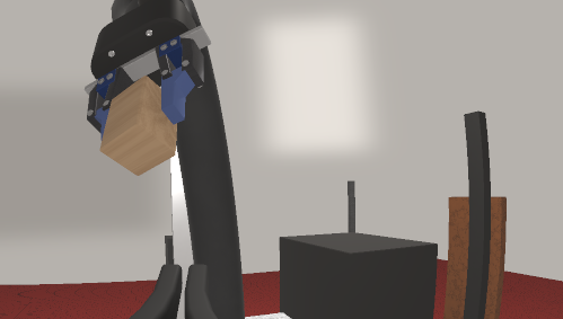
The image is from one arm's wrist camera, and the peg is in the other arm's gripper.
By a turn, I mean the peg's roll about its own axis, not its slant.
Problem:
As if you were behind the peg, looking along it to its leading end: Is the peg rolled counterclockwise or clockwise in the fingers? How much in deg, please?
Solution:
12° clockwise
